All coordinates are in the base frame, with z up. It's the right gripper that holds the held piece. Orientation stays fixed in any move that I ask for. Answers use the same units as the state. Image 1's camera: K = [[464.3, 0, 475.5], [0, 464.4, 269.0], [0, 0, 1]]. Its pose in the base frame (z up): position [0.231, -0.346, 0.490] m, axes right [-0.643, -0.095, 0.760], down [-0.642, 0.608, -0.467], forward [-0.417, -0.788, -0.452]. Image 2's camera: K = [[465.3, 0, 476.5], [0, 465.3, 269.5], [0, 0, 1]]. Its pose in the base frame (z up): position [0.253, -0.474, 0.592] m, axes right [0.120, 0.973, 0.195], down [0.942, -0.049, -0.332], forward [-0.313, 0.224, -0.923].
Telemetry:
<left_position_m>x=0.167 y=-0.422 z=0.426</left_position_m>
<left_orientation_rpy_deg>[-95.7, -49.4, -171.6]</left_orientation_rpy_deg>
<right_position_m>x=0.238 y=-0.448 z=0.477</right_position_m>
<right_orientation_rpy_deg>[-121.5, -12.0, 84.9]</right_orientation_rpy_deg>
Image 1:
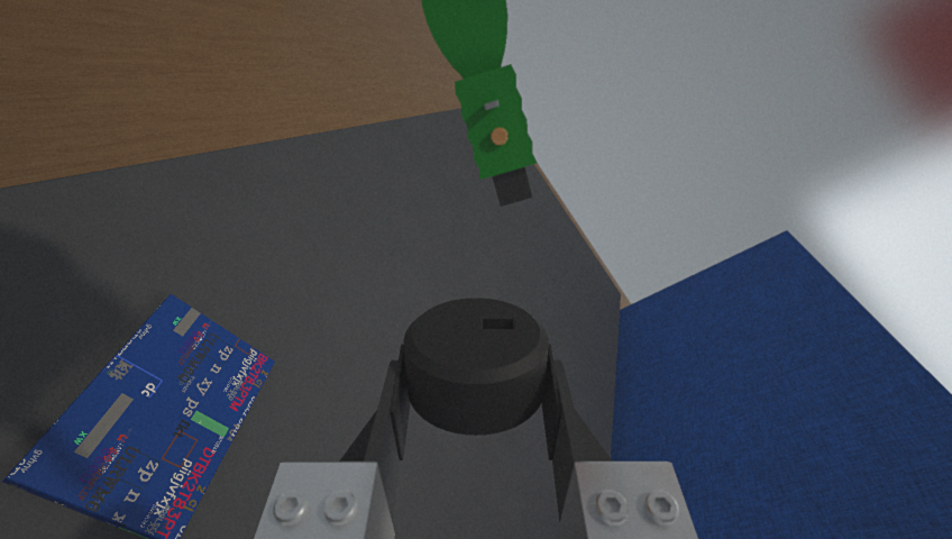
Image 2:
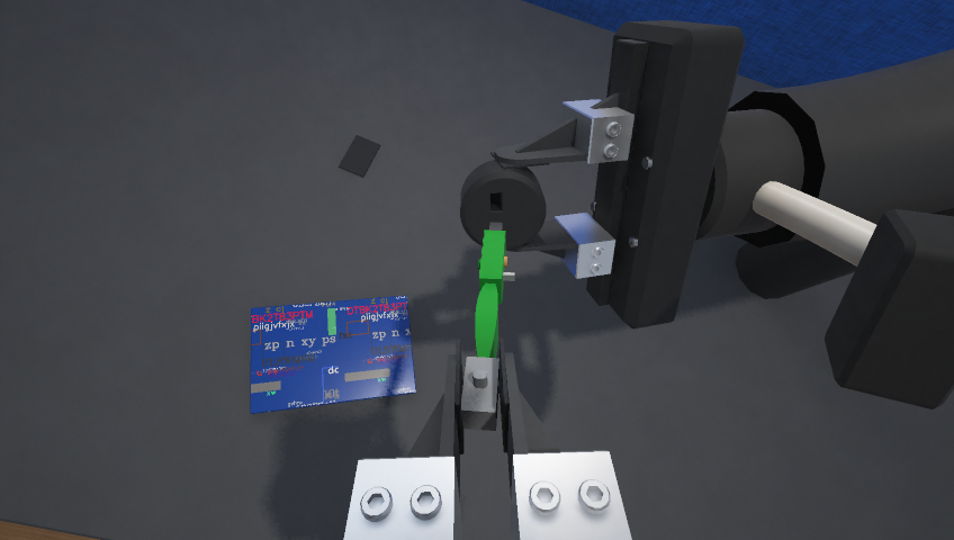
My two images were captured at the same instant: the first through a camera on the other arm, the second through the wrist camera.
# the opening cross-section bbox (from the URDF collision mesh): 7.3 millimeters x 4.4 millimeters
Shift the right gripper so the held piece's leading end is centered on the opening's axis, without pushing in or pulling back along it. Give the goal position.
x=0.240 y=-0.446 z=0.475
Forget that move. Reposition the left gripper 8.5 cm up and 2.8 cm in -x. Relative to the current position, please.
x=-0.028 y=0.000 z=0.085
